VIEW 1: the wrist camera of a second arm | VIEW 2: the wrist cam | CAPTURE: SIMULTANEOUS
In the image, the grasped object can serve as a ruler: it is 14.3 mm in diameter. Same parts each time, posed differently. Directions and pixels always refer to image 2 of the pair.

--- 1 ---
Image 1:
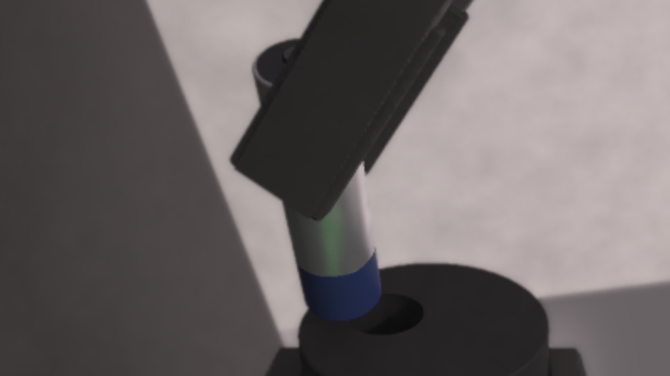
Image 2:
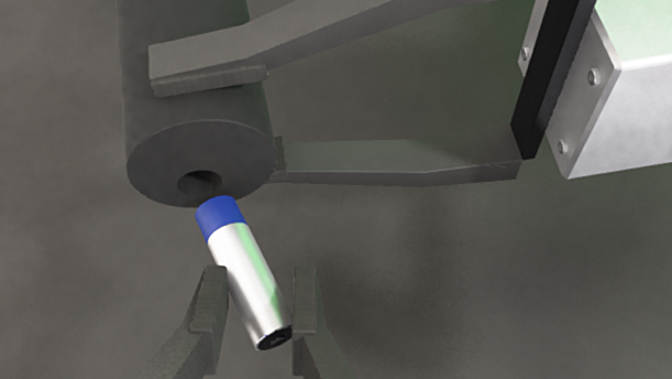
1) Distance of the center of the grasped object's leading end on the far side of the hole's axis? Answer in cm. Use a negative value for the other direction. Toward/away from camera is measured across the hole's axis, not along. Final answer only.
0.7
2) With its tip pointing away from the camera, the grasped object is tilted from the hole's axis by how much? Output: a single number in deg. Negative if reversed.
1
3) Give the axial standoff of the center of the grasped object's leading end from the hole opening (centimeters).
0.6 cm

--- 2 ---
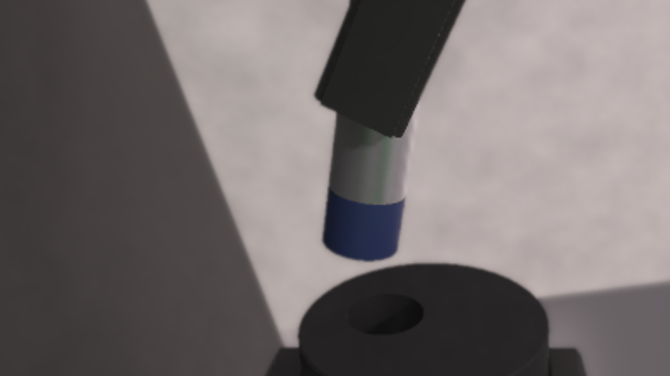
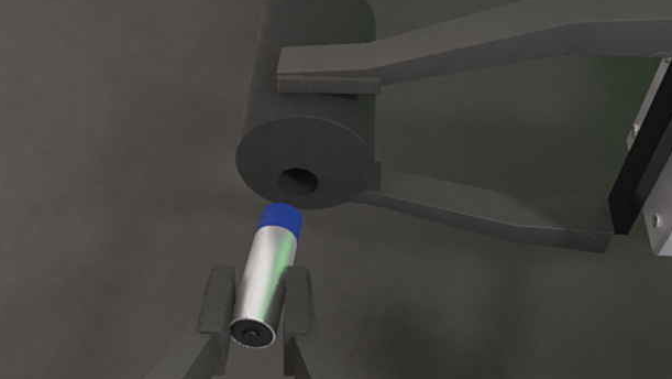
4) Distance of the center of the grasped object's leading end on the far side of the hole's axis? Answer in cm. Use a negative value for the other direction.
0.5
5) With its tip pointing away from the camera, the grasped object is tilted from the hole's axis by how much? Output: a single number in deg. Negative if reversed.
10
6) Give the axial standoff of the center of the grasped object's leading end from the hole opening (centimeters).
1.2 cm
